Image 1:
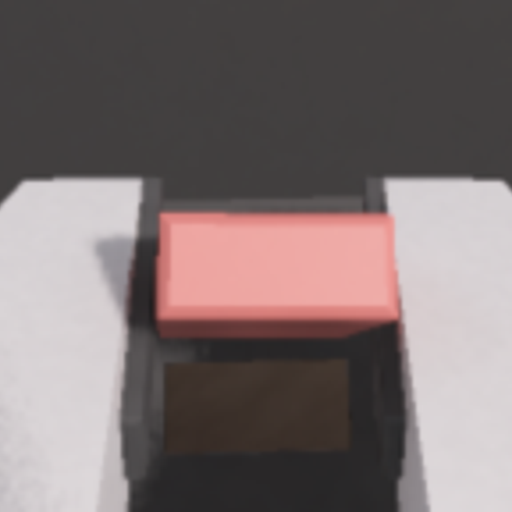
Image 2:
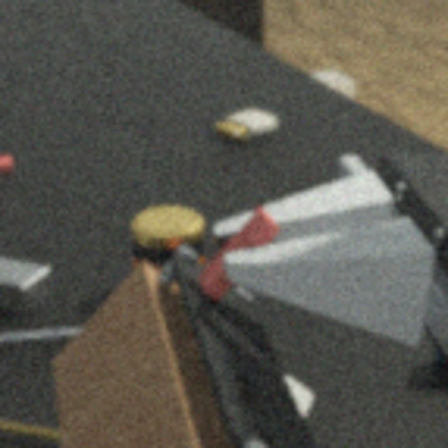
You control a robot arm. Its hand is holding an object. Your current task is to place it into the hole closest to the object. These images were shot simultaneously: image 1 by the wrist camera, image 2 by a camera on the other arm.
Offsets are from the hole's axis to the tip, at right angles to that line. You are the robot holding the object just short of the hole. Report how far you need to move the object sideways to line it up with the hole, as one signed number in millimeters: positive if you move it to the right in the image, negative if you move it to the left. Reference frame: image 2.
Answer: +5.3 mm
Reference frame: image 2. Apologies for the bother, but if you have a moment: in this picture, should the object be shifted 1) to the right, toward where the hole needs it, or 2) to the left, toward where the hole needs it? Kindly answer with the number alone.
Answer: 1
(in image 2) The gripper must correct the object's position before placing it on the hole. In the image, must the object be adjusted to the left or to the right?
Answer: To the right
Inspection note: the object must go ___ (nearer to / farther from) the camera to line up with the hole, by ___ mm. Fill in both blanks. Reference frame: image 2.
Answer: Farther from, 2.8 mm
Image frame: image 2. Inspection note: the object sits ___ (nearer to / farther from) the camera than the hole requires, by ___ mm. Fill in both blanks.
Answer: Nearer to, 2.8 mm
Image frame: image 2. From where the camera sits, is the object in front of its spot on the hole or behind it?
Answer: in front
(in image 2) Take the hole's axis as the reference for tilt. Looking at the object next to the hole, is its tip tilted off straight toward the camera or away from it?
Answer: Its tip is tilted off toward the camera.
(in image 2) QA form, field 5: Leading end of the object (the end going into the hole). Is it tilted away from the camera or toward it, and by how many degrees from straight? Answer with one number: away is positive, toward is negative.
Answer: -3°
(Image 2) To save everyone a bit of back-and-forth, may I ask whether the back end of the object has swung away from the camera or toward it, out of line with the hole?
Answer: Away
